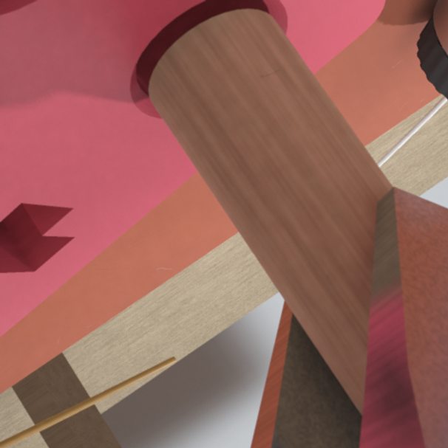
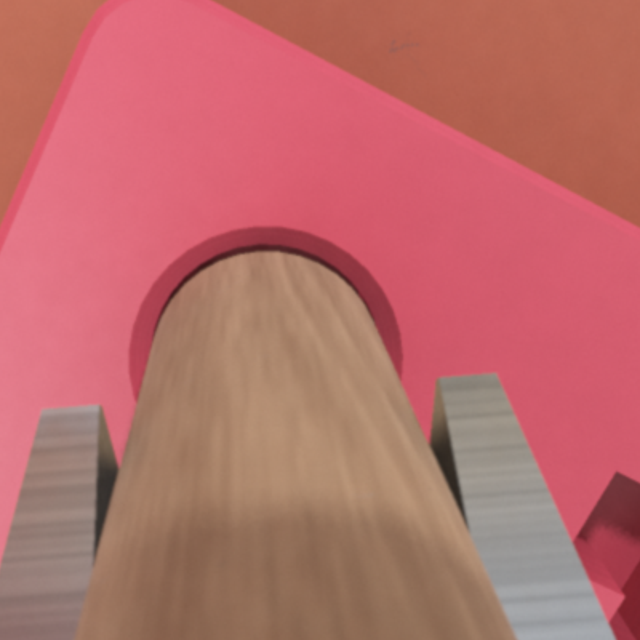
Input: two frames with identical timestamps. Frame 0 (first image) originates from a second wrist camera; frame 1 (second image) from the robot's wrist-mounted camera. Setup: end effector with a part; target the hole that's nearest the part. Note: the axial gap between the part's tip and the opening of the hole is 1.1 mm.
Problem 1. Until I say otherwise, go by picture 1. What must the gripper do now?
It's lined up and straight, so guide it straight in.
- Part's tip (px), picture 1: [216, 65]
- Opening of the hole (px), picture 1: [213, 60]
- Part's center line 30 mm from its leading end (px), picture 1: [327, 226]
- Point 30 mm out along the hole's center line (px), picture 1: [323, 220]
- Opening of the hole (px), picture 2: [266, 364]
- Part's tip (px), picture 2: [266, 367]
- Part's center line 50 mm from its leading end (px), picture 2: [283, 570]
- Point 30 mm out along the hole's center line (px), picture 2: [273, 461]
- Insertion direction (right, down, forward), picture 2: [-0.03, -0.34, 0.94]
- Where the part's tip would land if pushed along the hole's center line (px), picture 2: [266, 364]
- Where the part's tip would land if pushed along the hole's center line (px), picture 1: [213, 60]
